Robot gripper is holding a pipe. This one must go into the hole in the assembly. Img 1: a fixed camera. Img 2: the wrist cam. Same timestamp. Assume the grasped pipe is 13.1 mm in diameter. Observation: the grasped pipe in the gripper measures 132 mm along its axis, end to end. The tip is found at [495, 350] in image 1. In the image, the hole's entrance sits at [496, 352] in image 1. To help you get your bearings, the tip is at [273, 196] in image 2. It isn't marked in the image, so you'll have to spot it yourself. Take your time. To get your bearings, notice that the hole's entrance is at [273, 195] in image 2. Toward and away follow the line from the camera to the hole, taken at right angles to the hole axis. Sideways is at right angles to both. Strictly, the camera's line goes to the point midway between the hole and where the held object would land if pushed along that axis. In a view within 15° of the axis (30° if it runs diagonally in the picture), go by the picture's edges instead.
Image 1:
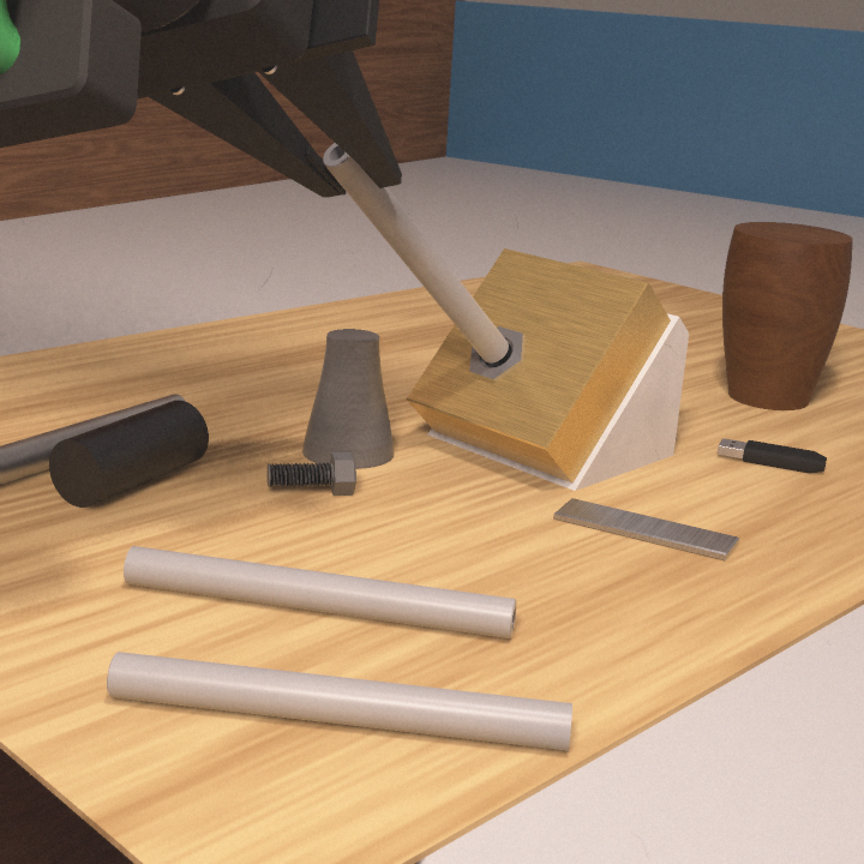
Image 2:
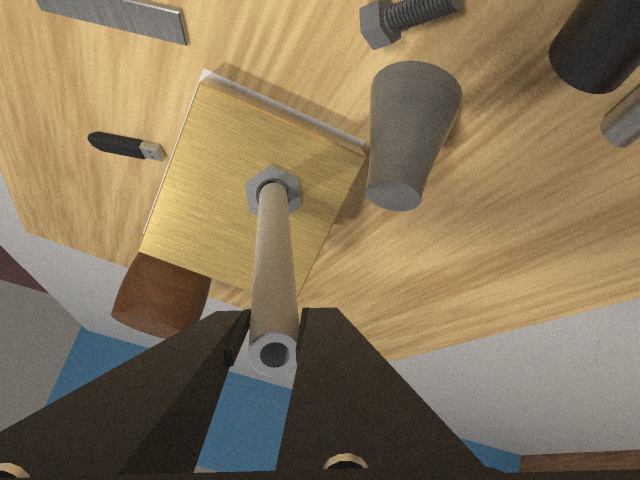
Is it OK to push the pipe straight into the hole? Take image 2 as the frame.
Yes. It's lined up and straight, so guide it straight in.
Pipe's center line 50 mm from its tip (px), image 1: [441, 283]
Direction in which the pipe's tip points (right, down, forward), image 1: [0.47, 0.51, 0.72]
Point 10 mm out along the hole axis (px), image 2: [273, 201]
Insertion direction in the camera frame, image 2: [-0.08, -0.37, 0.93]
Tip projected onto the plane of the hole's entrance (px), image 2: [273, 195]
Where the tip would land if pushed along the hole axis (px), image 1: [496, 351]
